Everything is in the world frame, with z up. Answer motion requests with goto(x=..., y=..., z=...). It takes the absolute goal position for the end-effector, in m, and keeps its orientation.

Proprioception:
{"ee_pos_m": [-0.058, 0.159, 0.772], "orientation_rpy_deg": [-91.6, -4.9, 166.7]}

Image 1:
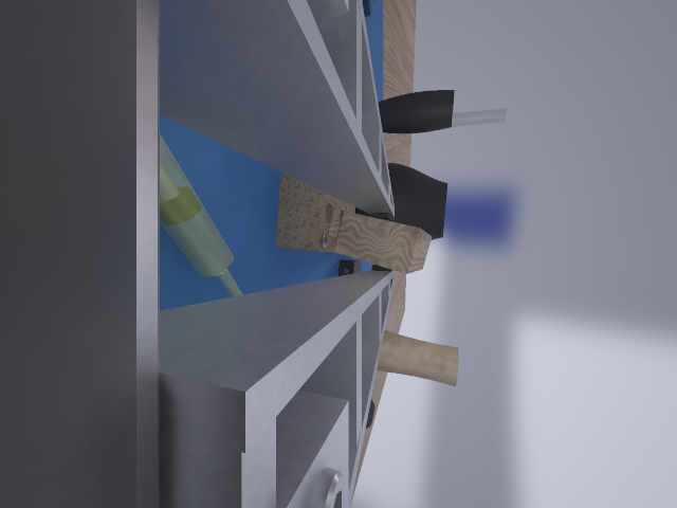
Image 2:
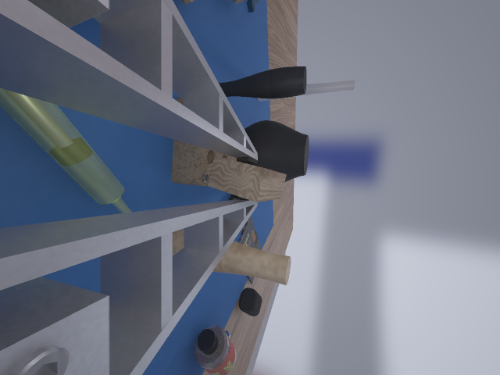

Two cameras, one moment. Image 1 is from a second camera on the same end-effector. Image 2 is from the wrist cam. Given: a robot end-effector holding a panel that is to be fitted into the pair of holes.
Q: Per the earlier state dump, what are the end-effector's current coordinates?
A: [-0.058, 0.159, 0.772]
